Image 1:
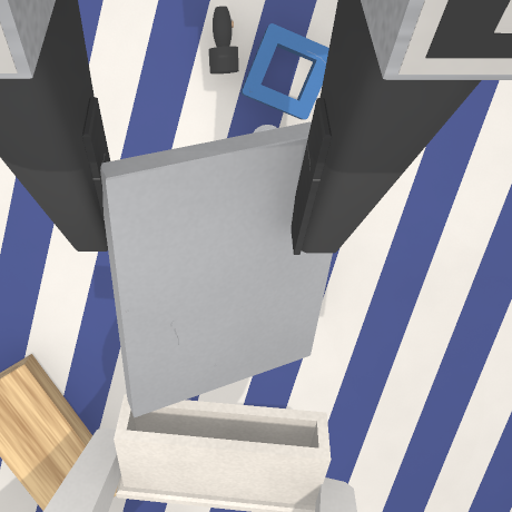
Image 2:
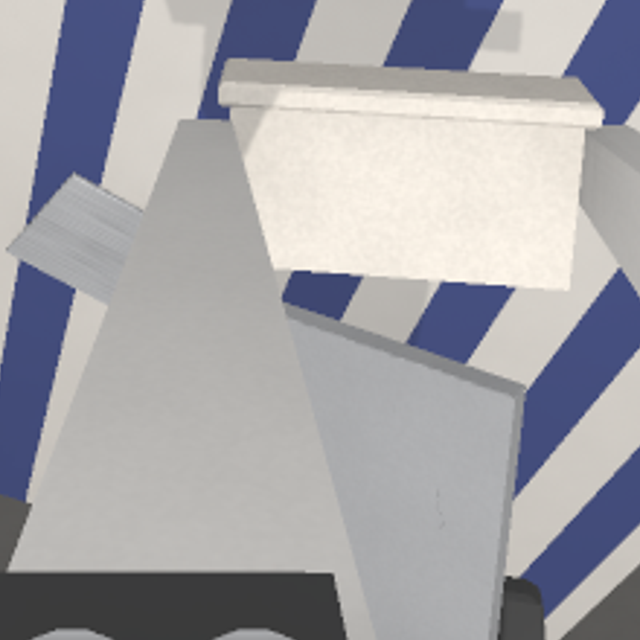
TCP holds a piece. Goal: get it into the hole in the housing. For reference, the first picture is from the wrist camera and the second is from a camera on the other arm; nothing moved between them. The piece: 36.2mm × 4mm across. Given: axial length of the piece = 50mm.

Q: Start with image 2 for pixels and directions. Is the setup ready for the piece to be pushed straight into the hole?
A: Not yet. Tilt the piece's back end 2 degrees towards the camera, pivoting on its leading end. Roll it 28 degrees clockwise, as seen from its back end. Shift the piece 0.003 m towards the camera. Then push it straight in.

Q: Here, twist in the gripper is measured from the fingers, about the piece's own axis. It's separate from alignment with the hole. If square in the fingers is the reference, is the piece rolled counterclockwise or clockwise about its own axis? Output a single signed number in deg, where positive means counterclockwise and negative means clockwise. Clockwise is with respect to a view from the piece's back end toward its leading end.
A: 24

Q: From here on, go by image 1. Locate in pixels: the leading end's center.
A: (222, 377)

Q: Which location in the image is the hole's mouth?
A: (222, 425)

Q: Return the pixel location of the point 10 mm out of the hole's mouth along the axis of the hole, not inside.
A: (223, 397)

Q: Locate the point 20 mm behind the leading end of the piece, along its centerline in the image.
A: (227, 303)

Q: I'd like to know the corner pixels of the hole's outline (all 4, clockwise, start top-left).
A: (132, 404), (317, 420), (318, 448), (126, 430)

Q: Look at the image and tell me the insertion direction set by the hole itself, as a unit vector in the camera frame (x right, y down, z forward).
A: [0.00, 0.76, 0.65]

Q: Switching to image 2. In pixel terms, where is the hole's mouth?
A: (391, 261)

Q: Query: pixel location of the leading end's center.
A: (387, 344)

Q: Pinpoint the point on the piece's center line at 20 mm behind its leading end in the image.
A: (376, 477)

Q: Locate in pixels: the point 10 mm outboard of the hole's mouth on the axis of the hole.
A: (386, 333)

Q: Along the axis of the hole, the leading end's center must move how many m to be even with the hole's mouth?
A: 0.013 m

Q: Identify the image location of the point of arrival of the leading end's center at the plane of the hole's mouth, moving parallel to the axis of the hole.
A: (393, 253)

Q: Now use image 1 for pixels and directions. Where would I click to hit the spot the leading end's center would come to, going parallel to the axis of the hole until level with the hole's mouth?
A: (221, 414)

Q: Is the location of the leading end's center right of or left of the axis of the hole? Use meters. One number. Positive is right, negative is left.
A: 0.000

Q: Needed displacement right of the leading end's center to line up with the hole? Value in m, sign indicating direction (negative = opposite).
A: 0.000

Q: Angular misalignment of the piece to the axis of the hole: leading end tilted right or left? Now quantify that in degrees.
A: 0 degrees
